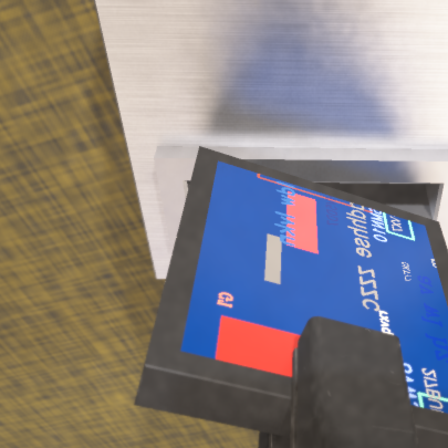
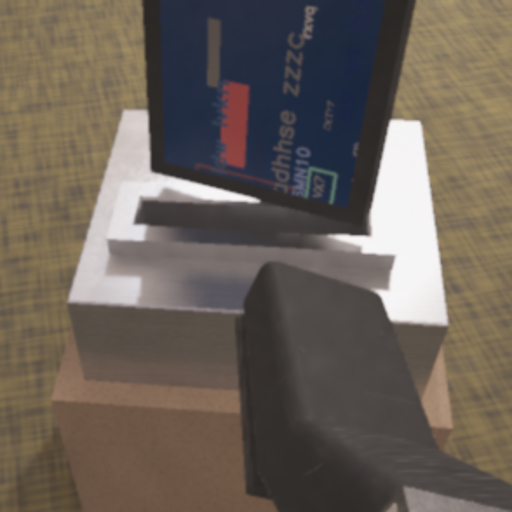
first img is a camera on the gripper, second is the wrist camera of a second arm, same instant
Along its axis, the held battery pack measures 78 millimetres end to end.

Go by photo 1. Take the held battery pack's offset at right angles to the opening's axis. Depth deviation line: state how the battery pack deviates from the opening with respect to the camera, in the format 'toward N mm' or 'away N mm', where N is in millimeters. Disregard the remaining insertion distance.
toward 5 mm
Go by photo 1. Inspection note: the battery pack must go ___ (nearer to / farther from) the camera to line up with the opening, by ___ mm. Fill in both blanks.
Farther from, 5 mm
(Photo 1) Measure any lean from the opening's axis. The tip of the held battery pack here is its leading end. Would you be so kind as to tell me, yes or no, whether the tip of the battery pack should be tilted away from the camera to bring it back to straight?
No
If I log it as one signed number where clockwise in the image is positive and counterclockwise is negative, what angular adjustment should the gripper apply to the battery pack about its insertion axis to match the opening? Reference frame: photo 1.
-19°
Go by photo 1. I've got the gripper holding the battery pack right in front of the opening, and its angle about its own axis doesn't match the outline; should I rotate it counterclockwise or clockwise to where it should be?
Rotate it 19° counterclockwise.
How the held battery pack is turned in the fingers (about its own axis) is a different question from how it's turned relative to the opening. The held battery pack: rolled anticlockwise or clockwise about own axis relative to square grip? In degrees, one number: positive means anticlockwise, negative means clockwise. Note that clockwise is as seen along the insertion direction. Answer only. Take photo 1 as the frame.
0
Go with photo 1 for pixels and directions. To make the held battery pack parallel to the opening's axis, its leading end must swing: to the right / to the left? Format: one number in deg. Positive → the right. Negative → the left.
1
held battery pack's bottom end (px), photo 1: [318, 201]
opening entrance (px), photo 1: [313, 203]
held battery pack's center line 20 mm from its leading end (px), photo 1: [320, 243]
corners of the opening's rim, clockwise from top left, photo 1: [186, 183], [440, 185], [433, 222], [192, 220]
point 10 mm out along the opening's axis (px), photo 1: [313, 225]
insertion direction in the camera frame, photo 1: [-0.01, -0.73, 0.69]
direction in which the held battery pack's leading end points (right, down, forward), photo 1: [-0.02, -0.67, 0.74]
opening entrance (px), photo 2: [252, 215]
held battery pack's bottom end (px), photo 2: [258, 190]
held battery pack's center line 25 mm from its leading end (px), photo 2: [264, 109]
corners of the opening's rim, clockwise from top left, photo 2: [141, 197], [368, 208], [369, 235], [135, 223]
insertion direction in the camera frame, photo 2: [0.02, 0.60, 0.80]
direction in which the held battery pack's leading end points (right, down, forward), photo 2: [-0.01, 0.66, 0.75]
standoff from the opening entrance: 6 mm
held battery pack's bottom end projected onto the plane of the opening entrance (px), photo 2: [257, 206]
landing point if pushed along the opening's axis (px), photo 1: [318, 189]
